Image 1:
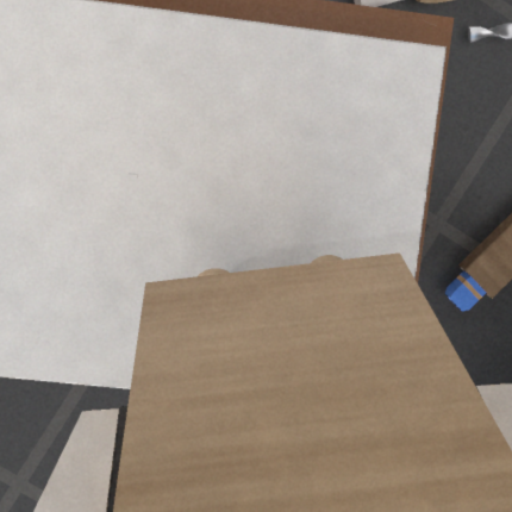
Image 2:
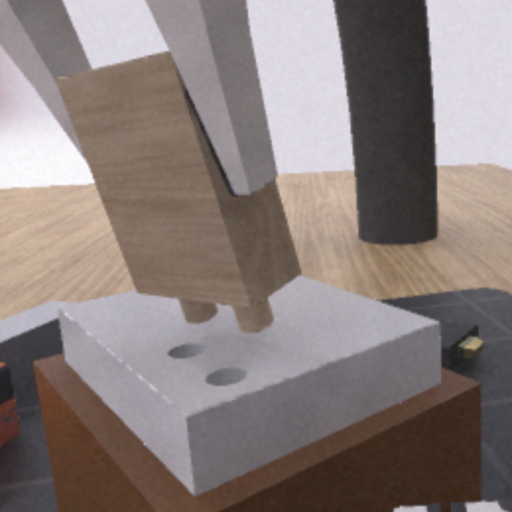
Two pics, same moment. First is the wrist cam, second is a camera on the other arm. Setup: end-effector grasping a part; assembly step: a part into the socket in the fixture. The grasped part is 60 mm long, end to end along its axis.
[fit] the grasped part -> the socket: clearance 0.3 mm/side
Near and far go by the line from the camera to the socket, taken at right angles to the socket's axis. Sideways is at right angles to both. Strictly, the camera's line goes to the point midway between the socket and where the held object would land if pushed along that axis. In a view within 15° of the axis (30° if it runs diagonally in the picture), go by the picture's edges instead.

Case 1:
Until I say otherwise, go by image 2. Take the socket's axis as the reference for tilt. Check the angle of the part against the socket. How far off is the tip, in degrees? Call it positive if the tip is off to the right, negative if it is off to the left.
+12°
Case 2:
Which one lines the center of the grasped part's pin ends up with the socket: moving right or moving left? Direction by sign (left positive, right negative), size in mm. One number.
5.9
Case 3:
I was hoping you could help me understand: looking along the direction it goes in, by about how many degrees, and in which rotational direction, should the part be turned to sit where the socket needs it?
15° clockwise
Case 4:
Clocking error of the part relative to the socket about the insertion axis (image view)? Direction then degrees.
CCW 15 deg
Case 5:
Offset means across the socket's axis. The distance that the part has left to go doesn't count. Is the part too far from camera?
Yes
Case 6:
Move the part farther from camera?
No
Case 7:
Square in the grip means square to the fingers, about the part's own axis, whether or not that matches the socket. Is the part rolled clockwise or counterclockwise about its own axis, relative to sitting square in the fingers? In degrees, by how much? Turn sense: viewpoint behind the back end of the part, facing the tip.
Counterclockwise, 3 degrees
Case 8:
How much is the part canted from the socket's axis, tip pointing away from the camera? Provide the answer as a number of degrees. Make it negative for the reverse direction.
4
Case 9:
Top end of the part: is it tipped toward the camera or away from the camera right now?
toward
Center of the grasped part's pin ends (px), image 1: (271, 281)
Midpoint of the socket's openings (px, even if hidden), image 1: (301, 332)
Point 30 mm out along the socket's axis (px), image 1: (343, 417)
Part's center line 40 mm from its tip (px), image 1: (305, 461)
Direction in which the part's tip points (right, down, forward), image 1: [-0.02, -0.25, 0.97]
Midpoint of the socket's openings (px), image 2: (205, 362)
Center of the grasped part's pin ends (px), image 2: (229, 321)
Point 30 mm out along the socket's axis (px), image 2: (191, 226)
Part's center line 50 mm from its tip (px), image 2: (157, 108)
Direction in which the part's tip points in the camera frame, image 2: [0.21, 0.92, 0.34]
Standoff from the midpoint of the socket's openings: 4.9 mm
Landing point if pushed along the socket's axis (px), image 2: (231, 341)
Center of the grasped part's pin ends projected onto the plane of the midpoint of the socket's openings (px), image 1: (267, 272)
